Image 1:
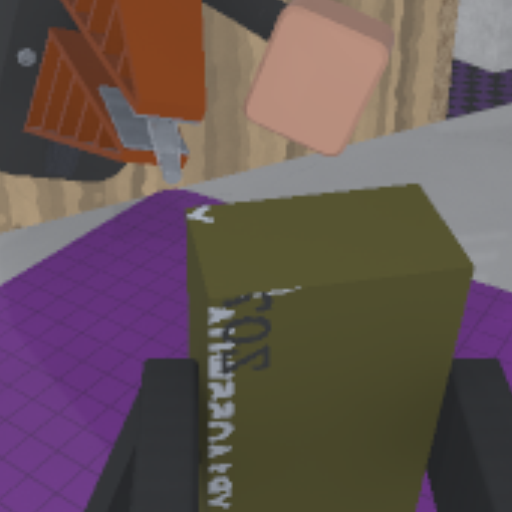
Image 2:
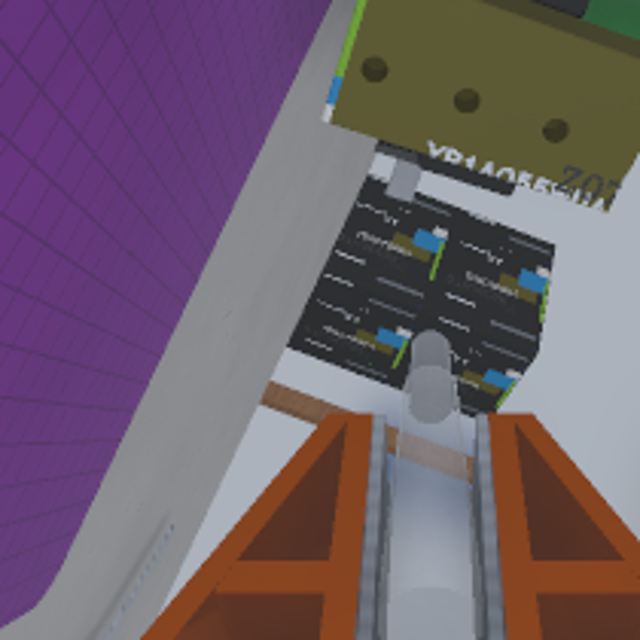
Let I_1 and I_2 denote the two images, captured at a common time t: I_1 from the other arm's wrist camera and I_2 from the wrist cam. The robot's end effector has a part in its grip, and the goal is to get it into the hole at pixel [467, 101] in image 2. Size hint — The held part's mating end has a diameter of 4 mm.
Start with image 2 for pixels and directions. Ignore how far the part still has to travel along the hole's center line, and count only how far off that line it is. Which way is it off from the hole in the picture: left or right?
Left
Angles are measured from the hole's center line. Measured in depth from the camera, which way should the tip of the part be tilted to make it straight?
Toward the camera
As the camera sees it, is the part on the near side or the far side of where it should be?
the far side
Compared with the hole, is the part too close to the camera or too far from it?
Too far
